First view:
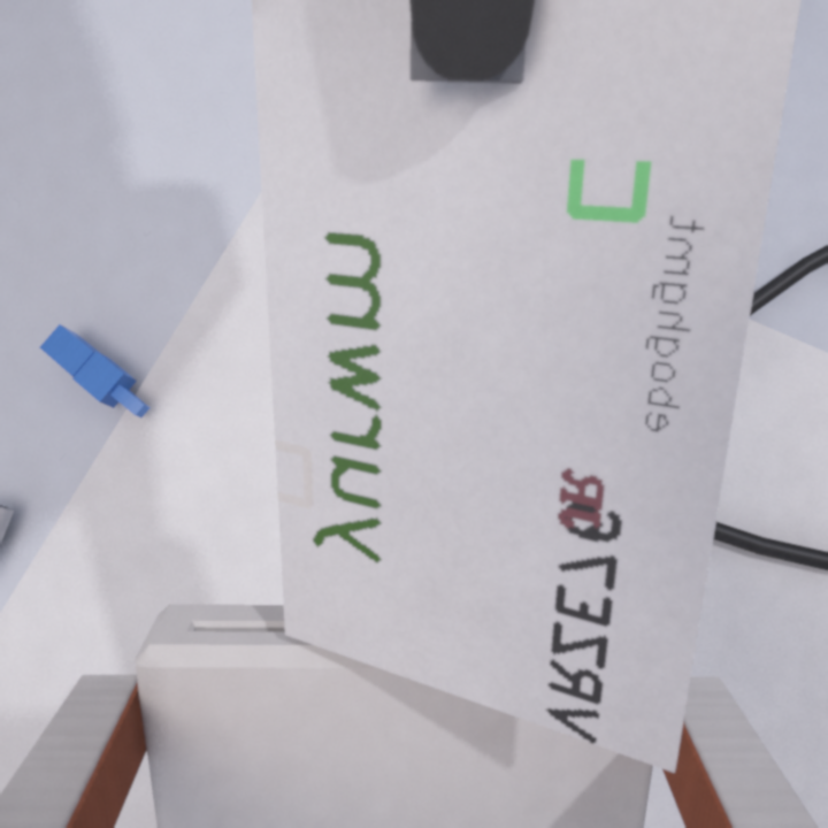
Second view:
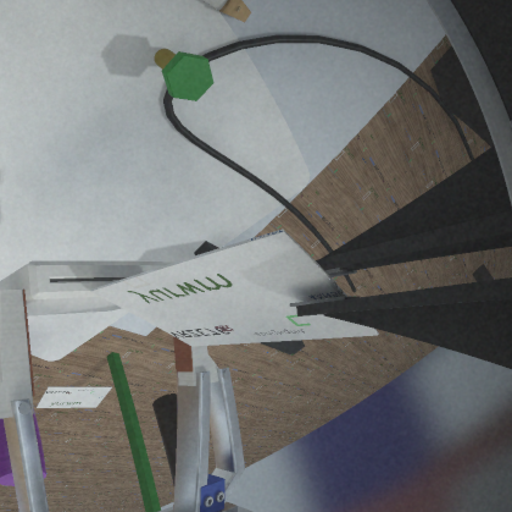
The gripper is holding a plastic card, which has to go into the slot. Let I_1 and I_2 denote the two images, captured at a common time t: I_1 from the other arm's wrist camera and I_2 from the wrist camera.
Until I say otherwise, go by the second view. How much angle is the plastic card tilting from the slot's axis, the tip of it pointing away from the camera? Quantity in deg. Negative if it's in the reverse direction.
0
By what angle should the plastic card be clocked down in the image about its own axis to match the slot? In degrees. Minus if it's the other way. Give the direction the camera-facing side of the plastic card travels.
27
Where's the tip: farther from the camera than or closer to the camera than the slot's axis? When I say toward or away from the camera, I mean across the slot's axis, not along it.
farther
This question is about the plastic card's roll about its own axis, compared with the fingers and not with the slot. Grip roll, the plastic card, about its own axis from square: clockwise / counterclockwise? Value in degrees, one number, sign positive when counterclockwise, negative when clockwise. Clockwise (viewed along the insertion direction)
-27
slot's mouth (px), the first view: (373, 626)
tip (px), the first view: (458, 694)
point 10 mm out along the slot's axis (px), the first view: (373, 569)
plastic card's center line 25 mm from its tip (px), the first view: (465, 523)
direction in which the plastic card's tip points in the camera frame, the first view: [-0.01, 0.94, 0.33]
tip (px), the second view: (145, 319)
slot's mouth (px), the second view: (113, 278)
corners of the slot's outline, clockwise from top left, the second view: (53, 278), (164, 276), (164, 280), (53, 281)
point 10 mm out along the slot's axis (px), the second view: (127, 273)
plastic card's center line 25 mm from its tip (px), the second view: (187, 313)
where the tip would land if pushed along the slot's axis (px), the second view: (142, 320)
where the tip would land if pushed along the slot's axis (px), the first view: (457, 708)
